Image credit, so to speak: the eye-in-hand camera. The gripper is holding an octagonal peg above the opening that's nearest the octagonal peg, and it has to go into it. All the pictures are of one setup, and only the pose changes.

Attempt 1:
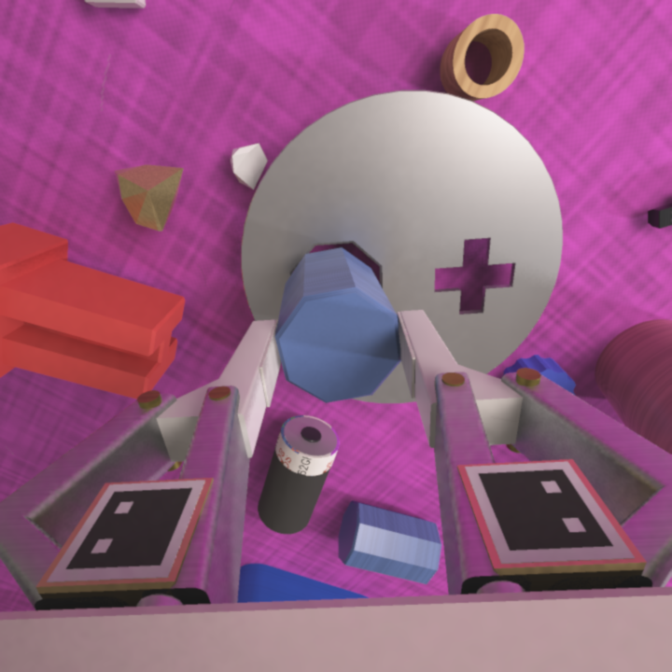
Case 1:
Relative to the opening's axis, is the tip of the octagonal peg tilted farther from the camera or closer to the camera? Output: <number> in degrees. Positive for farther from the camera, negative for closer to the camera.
3
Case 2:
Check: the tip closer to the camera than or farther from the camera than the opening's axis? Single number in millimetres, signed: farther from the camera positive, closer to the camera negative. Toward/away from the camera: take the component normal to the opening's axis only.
0.2
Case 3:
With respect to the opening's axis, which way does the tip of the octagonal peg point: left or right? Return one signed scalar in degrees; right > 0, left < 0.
-4
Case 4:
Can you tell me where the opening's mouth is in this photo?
[337, 287]

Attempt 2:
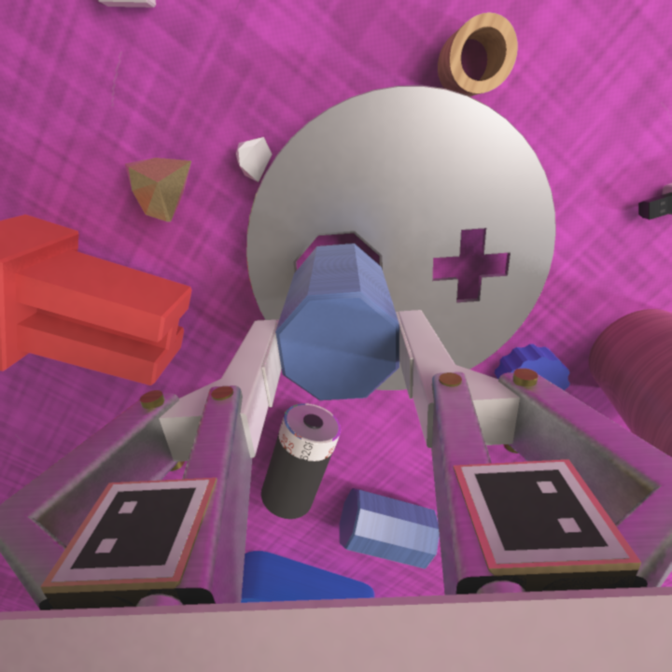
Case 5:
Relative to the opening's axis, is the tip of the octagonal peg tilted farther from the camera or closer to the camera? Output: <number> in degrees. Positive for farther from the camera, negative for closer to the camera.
0
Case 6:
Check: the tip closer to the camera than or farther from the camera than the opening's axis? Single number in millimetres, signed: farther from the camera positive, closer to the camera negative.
0.0
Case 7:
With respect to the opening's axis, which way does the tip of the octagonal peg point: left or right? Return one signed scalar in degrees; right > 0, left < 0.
0
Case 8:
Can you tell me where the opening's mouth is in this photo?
[338, 276]

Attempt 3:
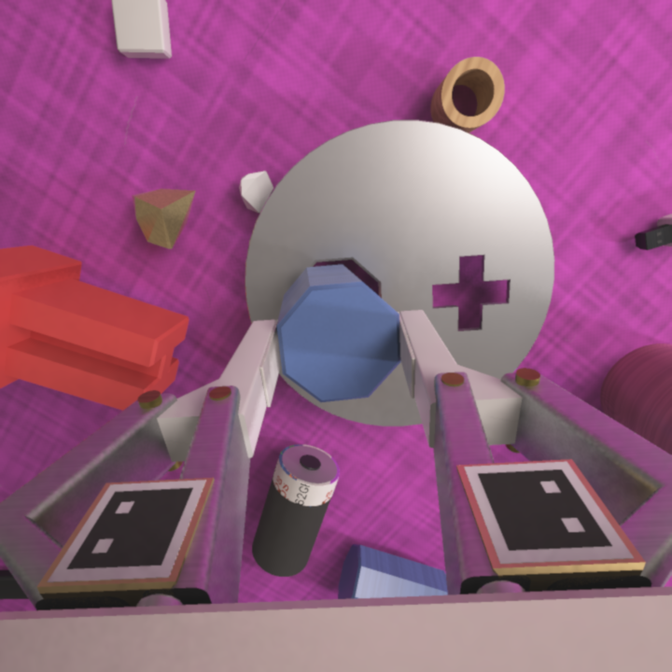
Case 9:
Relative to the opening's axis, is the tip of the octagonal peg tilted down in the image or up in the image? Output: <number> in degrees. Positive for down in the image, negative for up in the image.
2
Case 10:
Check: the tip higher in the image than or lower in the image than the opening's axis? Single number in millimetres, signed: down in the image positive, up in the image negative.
0.3
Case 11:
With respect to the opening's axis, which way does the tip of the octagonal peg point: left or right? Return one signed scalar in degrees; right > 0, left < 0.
-6
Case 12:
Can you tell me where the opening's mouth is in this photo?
[337, 303]

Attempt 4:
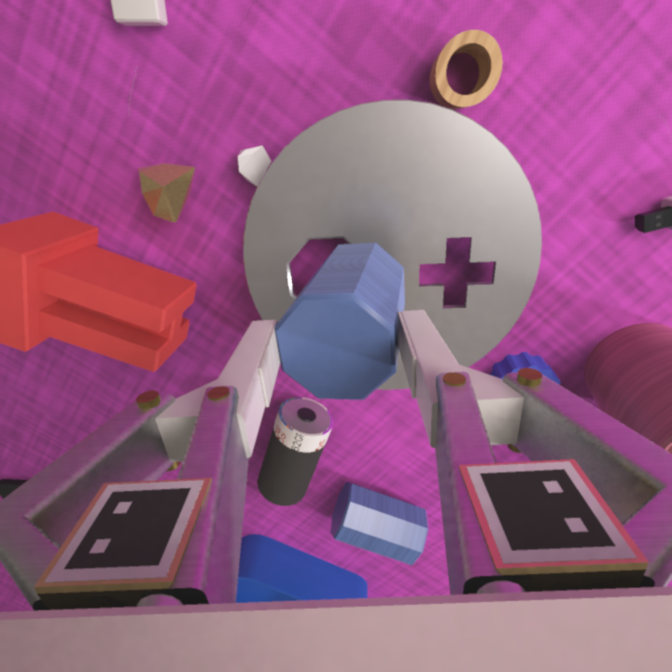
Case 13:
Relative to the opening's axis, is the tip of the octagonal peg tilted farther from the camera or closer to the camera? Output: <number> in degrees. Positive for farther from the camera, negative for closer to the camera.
-2
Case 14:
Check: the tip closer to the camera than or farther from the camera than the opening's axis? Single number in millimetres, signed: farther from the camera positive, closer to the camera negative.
-8.1
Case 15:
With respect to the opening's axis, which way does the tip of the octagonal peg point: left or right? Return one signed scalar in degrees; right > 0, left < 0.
5
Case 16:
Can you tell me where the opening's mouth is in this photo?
[329, 278]

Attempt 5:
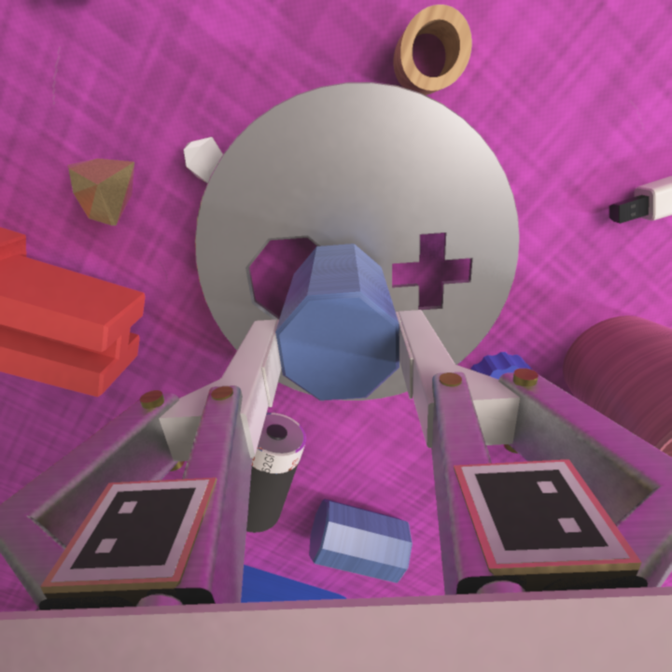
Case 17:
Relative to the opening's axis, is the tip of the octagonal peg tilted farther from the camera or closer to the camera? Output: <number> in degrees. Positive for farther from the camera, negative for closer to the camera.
0
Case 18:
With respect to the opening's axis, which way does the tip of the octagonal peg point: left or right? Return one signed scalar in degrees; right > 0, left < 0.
0
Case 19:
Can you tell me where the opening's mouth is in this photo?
[294, 282]

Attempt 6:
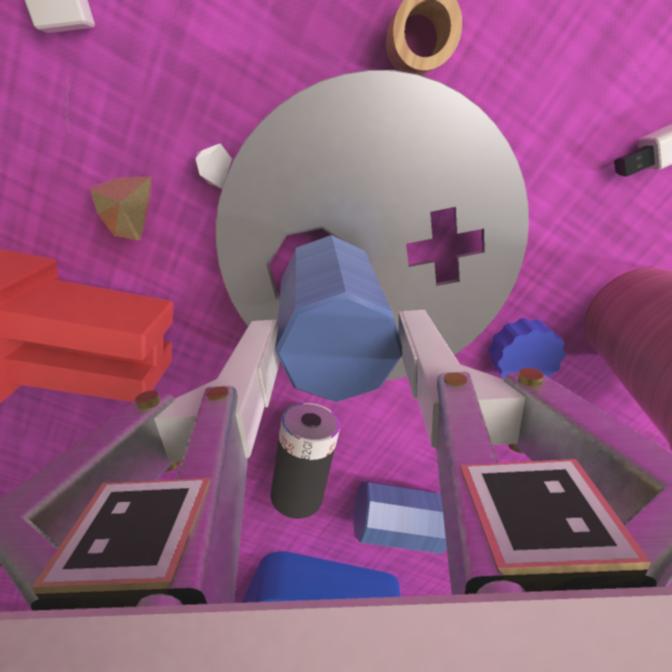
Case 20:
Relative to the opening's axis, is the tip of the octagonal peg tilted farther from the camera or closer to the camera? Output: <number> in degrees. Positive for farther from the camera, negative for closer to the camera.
-2
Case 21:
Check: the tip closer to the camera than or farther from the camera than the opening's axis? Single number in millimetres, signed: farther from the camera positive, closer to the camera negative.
-1.8
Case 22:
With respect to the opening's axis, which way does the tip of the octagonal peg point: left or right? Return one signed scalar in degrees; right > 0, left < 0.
-4
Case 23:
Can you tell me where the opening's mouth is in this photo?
[313, 273]

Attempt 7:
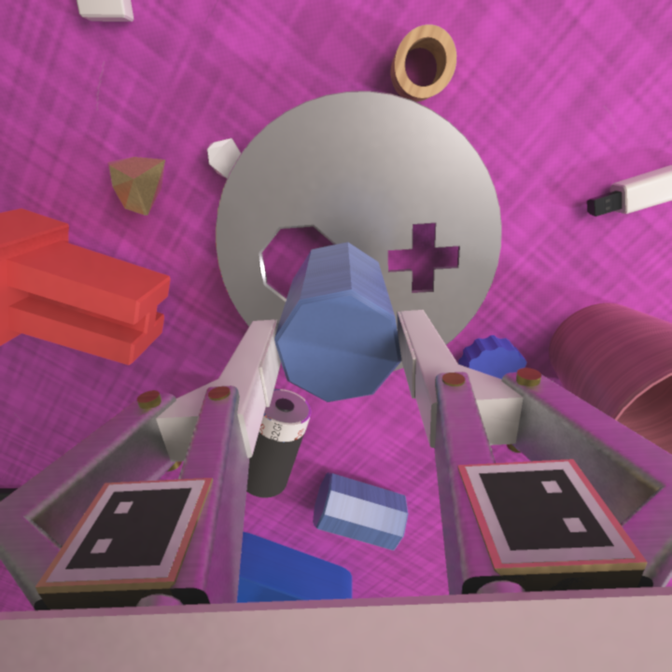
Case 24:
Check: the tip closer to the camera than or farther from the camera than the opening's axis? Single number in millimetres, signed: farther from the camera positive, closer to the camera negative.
-5.3
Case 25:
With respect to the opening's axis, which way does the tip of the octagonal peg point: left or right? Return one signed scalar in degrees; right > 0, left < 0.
-2
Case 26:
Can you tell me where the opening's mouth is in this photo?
[301, 266]

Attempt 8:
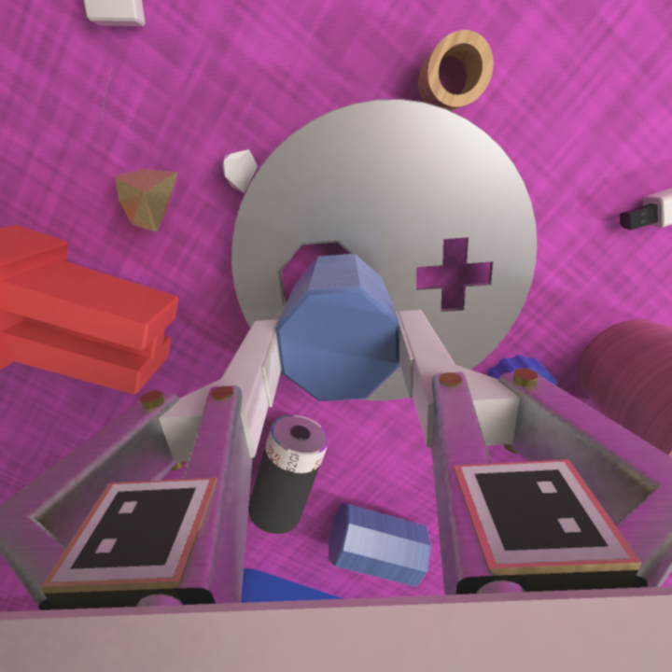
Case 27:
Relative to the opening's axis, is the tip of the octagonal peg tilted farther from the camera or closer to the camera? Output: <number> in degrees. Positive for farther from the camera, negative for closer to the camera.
3
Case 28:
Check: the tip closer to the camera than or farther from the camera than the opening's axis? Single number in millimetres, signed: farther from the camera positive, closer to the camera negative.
0.6
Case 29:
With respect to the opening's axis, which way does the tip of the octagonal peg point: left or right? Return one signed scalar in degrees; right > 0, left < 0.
1
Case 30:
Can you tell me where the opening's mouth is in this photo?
[323, 285]
